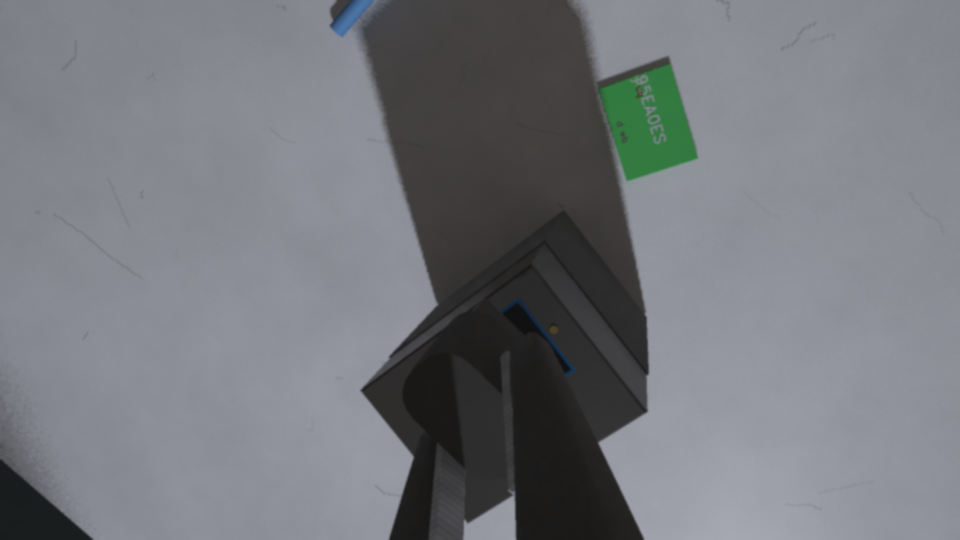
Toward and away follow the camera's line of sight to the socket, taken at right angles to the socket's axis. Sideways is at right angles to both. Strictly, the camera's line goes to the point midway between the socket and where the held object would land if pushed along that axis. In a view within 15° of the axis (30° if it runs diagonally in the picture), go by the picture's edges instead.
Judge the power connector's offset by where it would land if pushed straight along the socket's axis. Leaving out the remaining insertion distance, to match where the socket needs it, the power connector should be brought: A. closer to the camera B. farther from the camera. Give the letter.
B

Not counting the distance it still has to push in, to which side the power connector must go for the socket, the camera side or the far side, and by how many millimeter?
To the far side, 4.1 mm.

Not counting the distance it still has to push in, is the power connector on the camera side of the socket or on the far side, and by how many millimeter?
On the camera side, 4.1 mm.

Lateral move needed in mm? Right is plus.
5.6 mm

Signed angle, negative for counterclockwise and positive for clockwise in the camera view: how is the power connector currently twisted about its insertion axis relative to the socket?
-7.9°

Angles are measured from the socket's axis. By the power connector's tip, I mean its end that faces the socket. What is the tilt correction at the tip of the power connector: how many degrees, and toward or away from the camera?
2.2° toward the camera

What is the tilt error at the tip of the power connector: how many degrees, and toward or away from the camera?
2.2° away from the camera

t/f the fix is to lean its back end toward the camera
false
